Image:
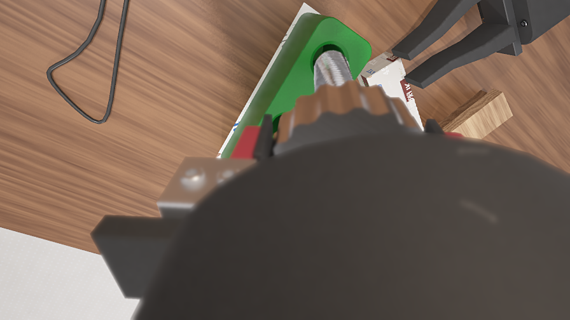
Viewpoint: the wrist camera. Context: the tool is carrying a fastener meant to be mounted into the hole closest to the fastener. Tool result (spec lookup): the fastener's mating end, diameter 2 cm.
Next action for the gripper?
Swing the fastener's tail end 11° right and 6° up in the image, pivoting on its leading end. Shift the fastener 2.8 mm right. Then guide it straight in.
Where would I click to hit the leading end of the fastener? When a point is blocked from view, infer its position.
(331, 66)
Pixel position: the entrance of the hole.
(329, 62)
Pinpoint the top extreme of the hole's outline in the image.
(330, 44)
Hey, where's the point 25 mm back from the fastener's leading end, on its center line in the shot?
(333, 81)
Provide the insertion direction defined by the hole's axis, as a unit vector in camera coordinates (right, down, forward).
[-0.12, -0.47, 0.88]
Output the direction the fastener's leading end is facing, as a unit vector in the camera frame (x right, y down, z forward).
[0.07, -0.56, 0.82]
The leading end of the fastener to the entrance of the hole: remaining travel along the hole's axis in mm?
13.9 mm
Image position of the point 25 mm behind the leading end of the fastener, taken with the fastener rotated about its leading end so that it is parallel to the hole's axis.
(343, 76)
